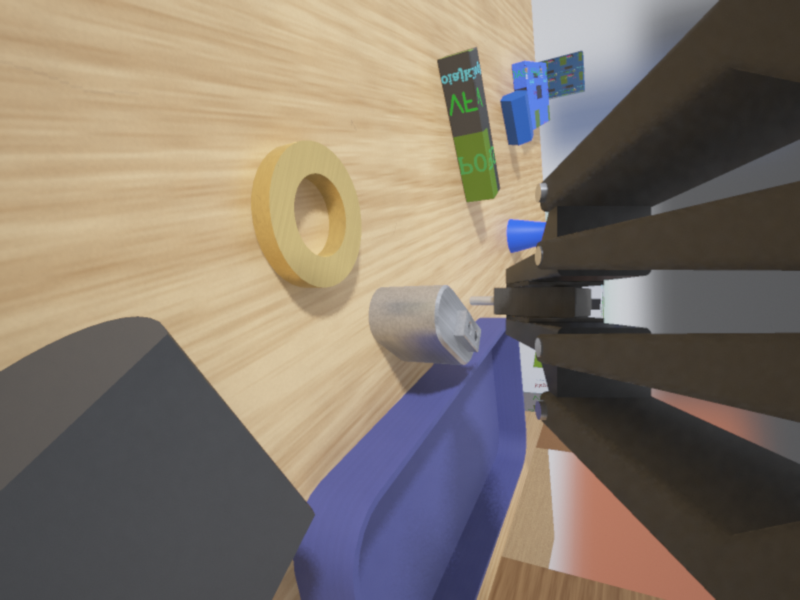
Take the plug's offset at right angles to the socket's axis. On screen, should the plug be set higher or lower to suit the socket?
lower

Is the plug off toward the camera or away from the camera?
toward the camera

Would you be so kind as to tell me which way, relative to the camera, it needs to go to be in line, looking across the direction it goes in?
Away from the camera

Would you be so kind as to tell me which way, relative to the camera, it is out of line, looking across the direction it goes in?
Toward the camera

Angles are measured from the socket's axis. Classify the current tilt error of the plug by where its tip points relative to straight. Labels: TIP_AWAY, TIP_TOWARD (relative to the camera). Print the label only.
TIP_AWAY

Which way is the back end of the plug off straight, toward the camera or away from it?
Toward the camera, by 10°.

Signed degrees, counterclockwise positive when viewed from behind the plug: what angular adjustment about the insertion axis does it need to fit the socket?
-26

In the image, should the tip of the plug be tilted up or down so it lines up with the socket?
down

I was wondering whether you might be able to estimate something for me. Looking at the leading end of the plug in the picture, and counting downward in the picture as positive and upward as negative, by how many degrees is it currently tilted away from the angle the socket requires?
-2°
